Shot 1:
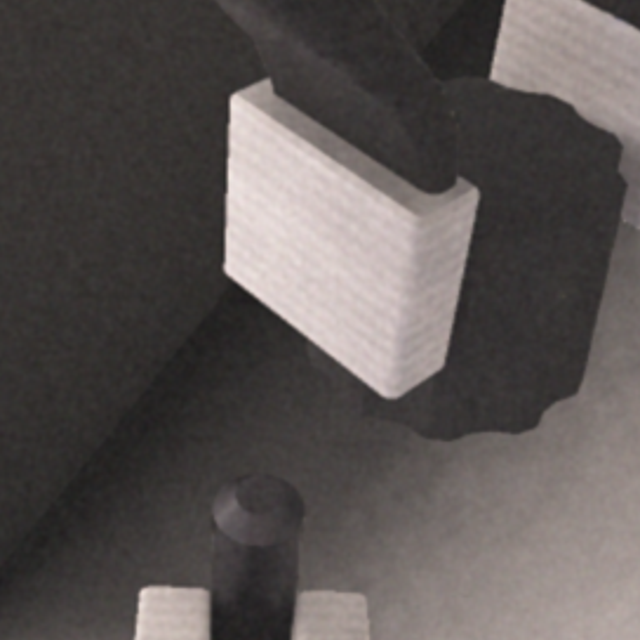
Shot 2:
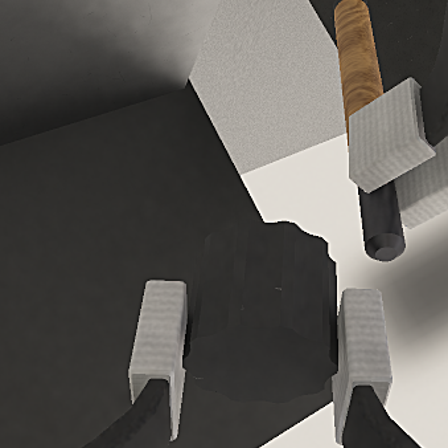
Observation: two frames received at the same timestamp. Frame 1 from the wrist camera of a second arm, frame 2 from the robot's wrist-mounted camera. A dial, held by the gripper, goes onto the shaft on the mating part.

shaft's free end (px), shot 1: (259, 494)
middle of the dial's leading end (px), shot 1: (445, 345)
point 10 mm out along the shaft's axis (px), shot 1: (264, 417)
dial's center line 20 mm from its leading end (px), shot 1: (469, 164)
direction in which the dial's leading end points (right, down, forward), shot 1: [-0.04, 0.77, 0.64]
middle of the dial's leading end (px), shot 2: (266, 263)
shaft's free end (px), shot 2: (386, 254)
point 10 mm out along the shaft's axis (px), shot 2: (392, 295)
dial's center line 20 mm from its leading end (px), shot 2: (260, 359)
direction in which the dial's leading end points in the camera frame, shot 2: [0.02, -0.69, 0.72]
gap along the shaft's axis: 3.8 mm
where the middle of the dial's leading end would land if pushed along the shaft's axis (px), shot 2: (267, 248)
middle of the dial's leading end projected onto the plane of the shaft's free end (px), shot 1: (439, 373)
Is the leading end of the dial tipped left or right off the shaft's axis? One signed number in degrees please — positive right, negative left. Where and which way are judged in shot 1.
+2.5
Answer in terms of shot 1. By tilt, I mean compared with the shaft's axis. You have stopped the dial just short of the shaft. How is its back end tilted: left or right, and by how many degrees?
Left, 2.5°
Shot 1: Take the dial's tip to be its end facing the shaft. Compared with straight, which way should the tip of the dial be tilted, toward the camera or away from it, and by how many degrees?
Away from the camera, 4.1°
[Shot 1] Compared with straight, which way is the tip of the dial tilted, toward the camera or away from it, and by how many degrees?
Toward the camera, 4.1°
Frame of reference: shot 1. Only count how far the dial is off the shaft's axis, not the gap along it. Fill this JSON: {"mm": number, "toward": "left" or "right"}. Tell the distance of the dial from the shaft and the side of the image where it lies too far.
{"mm": 15.0, "toward": "right"}
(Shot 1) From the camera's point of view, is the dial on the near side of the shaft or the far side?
The far side.
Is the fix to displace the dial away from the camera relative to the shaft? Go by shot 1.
No
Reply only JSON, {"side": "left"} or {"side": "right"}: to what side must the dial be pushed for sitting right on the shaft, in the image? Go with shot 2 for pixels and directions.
{"side": "right"}
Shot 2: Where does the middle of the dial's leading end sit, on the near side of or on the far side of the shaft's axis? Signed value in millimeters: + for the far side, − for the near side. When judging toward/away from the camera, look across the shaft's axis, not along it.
-3.6
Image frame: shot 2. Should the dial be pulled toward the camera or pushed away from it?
pushed
